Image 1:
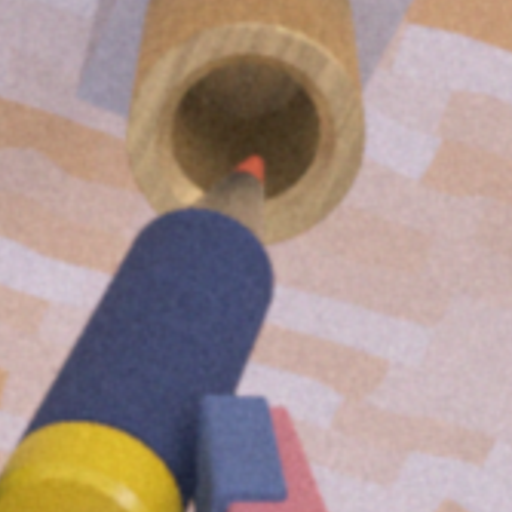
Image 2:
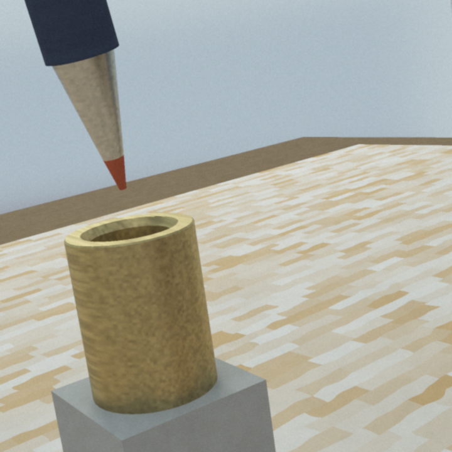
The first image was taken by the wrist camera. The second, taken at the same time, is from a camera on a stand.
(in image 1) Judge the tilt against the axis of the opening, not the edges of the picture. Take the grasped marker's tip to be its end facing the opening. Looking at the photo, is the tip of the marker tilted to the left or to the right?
To the right.
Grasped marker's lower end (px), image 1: (255, 163)
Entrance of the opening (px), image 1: (245, 140)
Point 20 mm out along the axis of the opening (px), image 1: (243, 204)
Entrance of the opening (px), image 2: (129, 228)
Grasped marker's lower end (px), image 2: (123, 188)
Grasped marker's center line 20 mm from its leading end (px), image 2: (99, 110)
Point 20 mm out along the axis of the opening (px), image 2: (115, 147)
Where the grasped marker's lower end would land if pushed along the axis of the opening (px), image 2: (129, 226)
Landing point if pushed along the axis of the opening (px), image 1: (255, 133)
